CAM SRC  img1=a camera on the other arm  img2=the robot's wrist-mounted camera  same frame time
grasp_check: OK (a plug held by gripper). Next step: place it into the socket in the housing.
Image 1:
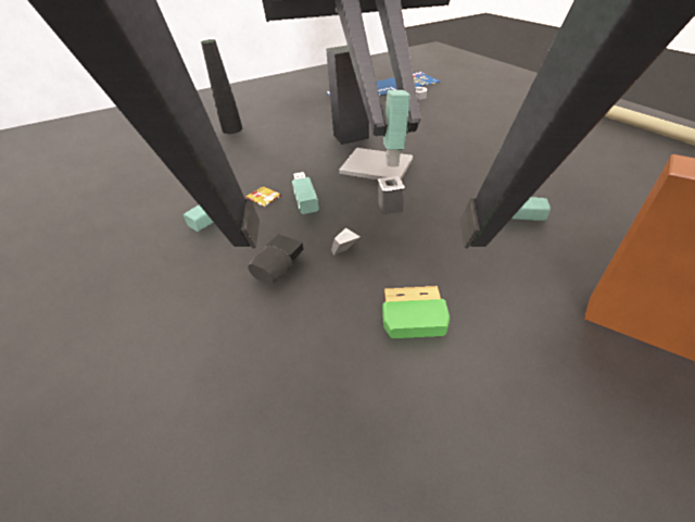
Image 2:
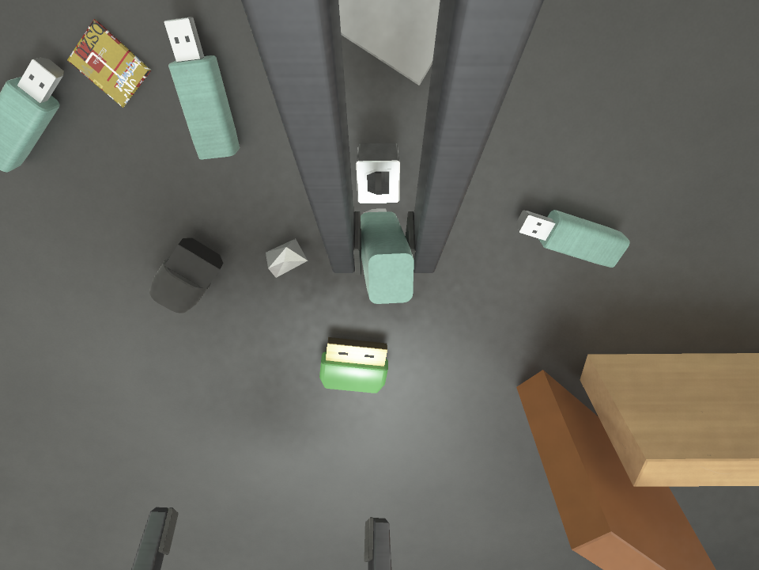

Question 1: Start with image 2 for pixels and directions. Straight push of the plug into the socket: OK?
Not yet. Swing the plug's back end 6° left and 6° away from the camera, pivoting on its leading end. Move the plug 1 mm right and 6 mm toward the camera. Then guide it straight in.
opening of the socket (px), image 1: [391, 182]
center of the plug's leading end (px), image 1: [391, 164]
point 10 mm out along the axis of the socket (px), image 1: [391, 169]
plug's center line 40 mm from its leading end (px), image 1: [397, 99]
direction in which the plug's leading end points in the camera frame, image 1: [-0.03, 0.82, 0.57]
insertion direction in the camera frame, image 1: [0.05, 0.74, 0.67]
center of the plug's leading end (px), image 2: [374, 220]
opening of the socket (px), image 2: [378, 183]
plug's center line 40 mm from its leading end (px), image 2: [389, 272]
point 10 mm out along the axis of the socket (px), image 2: [378, 194]
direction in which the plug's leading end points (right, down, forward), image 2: [-0.10, -0.45, 0.89]
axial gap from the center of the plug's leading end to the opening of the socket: 17 mm
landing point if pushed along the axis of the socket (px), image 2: [374, 199]
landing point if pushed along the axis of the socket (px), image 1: [391, 187]
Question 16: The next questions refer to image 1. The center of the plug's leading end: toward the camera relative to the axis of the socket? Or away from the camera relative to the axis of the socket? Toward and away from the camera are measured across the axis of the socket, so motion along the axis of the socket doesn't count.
toward
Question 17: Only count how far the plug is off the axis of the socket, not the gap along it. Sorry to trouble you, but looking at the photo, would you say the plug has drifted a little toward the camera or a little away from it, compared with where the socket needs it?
toward
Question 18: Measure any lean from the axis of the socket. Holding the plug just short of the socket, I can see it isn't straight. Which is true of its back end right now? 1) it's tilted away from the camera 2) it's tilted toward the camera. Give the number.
1
